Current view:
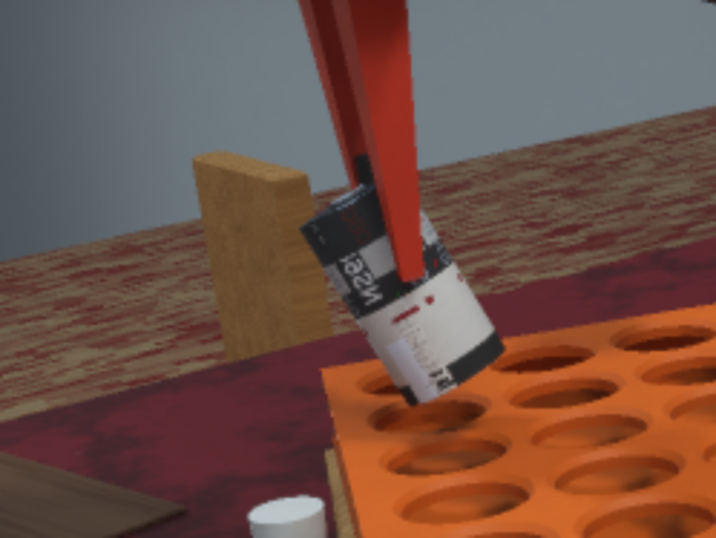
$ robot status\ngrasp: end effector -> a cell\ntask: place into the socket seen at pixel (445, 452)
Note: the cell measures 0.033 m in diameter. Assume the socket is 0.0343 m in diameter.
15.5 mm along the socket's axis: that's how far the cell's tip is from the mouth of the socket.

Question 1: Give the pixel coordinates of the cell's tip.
(457, 377)
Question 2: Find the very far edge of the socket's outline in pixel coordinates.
(443, 434)
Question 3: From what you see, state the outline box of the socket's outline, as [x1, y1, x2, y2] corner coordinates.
[385, 432, 505, 473]
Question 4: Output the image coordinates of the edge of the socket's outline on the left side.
(385, 461)
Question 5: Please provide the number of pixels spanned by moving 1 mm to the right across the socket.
3.5
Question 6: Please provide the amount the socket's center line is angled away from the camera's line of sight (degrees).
72
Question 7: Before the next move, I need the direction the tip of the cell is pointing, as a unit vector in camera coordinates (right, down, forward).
[0.49, 0.85, 0.20]
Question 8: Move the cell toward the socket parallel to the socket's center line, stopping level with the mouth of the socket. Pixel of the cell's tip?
(464, 427)
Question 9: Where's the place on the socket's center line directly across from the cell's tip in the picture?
(438, 400)
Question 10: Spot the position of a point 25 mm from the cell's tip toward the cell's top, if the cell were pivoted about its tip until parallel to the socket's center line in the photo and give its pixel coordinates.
(446, 295)
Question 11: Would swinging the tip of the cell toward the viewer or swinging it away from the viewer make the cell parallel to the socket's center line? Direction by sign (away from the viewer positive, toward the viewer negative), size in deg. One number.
7
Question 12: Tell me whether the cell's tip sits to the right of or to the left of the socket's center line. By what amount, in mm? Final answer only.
6.5 mm right
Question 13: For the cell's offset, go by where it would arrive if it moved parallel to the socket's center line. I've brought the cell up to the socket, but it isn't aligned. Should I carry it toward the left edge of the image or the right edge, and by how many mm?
The left edge, 6.5 mm
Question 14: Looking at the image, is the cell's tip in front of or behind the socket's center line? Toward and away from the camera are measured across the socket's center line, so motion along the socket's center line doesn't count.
Behind
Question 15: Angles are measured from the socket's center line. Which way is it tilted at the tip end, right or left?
right
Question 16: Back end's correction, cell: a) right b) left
a
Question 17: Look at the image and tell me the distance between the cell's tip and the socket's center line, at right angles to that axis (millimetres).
21.8
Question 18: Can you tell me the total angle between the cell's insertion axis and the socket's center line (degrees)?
24
